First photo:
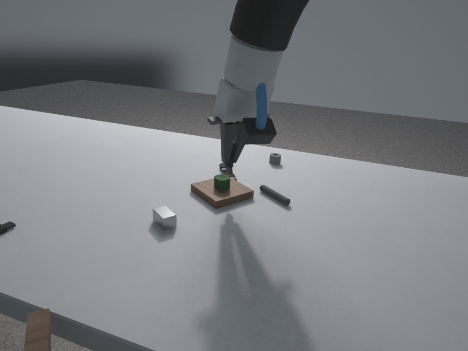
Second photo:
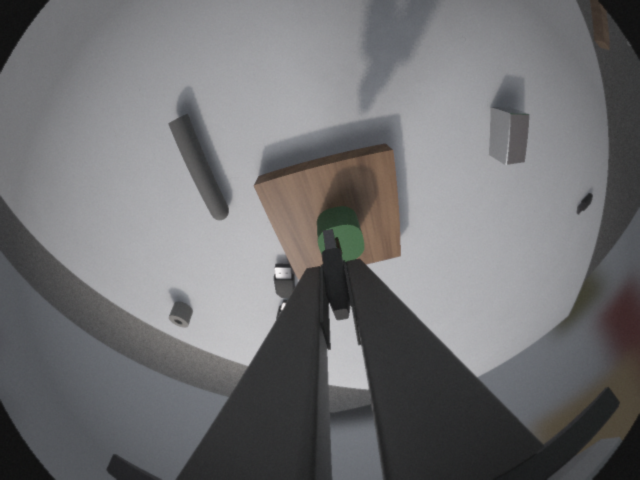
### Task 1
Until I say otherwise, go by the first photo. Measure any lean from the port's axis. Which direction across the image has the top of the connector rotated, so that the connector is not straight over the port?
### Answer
Left

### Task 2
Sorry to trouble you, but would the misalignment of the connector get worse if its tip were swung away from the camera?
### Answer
No

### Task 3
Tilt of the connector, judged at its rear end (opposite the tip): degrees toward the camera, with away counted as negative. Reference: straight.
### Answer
-7.8°

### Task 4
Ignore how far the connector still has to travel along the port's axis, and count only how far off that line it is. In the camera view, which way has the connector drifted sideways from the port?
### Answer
To the right

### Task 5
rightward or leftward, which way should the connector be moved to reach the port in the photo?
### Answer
leftward

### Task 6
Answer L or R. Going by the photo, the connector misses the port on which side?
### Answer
R

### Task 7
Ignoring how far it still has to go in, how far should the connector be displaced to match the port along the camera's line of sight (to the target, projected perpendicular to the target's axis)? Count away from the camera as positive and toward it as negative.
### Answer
+11.5 mm
